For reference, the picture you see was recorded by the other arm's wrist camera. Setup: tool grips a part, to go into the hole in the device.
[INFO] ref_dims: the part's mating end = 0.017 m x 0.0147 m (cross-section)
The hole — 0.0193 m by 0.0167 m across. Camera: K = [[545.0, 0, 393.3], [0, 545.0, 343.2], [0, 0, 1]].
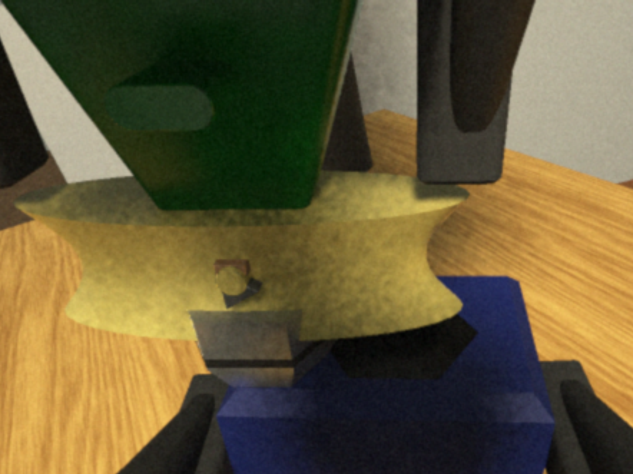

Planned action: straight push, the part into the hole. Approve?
Not yet. Shift the part 15 mm to the right and 2 mm further from the camera. Then guide it straight in.

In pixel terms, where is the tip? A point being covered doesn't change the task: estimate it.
[272, 355]

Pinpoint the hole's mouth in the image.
[396, 331]

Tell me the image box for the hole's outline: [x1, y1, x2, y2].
[319, 293, 474, 379]

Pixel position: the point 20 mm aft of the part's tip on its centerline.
[237, 183]

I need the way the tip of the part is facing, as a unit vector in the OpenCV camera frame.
[0.02, 0.79, 0.62]

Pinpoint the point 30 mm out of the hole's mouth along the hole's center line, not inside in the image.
[390, 48]

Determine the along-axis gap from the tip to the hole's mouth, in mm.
0

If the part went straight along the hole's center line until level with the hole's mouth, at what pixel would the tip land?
[272, 356]

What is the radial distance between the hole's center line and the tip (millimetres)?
15
